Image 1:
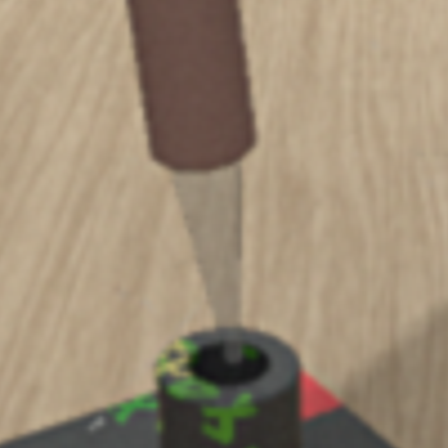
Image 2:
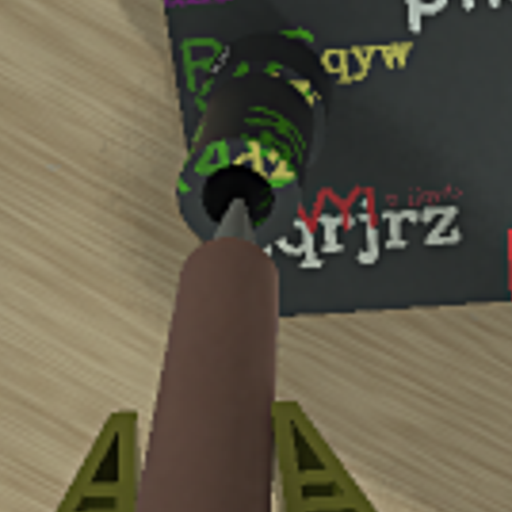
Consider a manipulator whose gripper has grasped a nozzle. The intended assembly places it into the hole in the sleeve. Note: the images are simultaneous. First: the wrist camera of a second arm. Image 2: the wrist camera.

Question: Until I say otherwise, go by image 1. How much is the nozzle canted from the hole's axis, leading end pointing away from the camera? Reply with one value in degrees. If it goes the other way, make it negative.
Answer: -3
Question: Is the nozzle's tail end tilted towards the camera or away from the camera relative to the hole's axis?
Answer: Away
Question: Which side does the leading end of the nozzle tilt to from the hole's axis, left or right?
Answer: Right
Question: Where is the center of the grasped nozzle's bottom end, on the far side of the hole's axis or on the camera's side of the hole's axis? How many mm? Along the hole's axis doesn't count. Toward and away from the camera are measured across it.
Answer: 0.4 mm to the far side
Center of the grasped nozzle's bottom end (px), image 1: [233, 359]
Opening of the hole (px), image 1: [228, 363]
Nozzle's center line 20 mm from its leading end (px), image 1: [213, 218]
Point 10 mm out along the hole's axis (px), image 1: [226, 295]
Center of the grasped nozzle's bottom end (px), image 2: [238, 204]
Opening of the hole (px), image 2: [237, 198]
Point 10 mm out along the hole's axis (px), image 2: [229, 227]
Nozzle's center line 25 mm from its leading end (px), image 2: [230, 269]
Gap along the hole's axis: 0.3 mm
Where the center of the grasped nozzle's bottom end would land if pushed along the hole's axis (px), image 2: [238, 203]
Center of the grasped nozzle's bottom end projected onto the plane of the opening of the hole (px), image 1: [234, 361]
